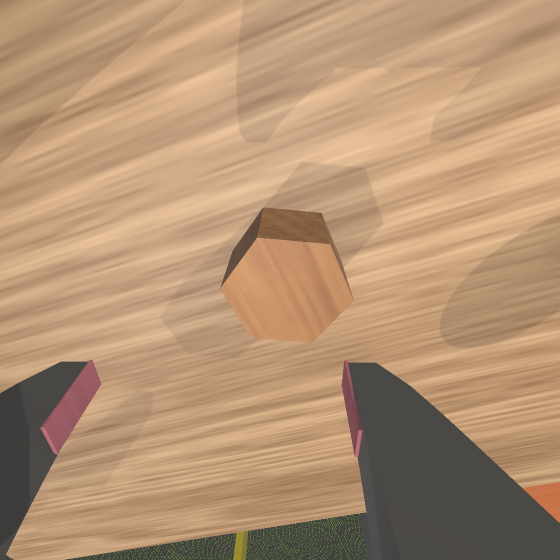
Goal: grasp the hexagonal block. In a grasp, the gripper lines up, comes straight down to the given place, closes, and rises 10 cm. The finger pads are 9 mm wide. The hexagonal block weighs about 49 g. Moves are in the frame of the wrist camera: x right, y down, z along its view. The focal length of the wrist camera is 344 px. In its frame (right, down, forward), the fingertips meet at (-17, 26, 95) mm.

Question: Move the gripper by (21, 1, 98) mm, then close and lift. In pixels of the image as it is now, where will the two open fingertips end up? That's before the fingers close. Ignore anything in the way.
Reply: (227, 327) and (348, 327)

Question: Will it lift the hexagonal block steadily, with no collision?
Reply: No.

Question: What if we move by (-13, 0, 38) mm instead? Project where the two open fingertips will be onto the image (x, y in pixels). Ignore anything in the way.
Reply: (114, 346) and (289, 346)

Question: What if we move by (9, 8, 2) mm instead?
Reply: (134, 399) and (375, 401)

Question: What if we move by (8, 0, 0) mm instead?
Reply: (126, 371) and (372, 372)

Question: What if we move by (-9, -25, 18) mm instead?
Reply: (98, 282) and (304, 281)

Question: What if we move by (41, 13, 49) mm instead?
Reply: (257, 372) and (421, 372)

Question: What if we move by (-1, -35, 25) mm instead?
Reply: (131, 253) and (325, 252)

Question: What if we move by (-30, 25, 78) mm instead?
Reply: (119, 380) and (253, 381)
